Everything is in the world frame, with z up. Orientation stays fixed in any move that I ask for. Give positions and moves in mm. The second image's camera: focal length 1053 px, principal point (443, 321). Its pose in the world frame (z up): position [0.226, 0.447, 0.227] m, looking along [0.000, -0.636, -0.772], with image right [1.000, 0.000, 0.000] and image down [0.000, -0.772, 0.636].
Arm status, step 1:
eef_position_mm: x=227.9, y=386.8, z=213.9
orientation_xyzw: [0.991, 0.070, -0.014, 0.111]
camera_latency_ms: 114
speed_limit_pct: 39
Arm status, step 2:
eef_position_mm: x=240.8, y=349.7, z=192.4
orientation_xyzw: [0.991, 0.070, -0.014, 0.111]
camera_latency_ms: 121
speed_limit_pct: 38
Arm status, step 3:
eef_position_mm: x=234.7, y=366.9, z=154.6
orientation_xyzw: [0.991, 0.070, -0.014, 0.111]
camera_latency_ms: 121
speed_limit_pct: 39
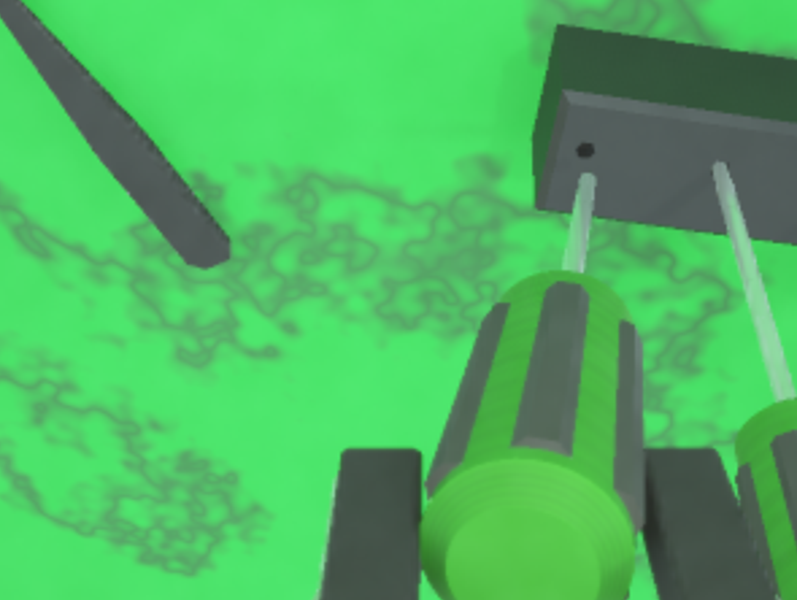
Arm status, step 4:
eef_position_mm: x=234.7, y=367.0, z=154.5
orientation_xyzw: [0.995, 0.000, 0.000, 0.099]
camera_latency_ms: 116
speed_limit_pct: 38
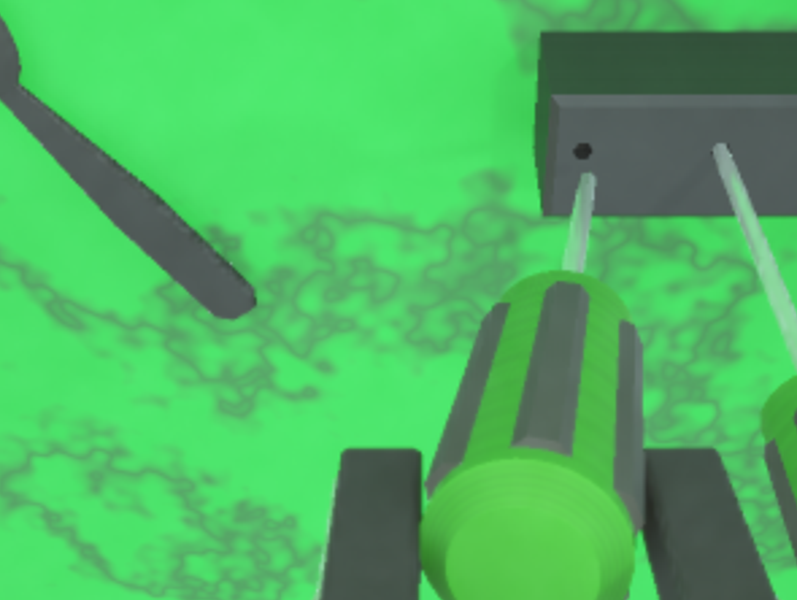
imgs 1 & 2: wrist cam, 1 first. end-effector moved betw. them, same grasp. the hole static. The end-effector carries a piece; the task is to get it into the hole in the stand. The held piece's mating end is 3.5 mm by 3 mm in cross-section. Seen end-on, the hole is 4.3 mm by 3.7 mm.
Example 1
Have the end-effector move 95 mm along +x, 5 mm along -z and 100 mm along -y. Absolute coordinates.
x=329.7, y=267.0, z=149.5
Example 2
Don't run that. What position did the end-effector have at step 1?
x=227.9, y=386.8, z=213.9
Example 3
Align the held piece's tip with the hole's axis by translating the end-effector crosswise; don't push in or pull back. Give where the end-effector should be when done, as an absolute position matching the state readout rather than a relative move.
x=234.8, y=367.2, z=154.5
